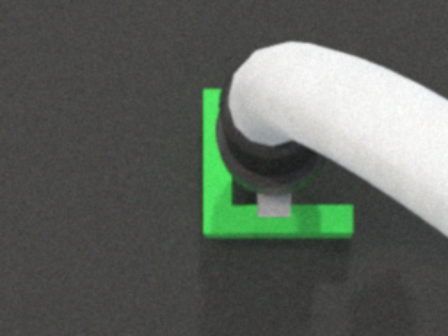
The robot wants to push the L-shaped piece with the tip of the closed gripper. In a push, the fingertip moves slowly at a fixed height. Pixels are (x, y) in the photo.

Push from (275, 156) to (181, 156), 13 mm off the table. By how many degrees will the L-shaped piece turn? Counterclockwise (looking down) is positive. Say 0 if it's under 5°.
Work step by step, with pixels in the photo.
In the photo, it goes mostly left.
The center of mass is at (252, 190).
The push's line passes above the center of mass.
Pushing left, above the center of mass, turns it counterclockwise.
Answer: 19
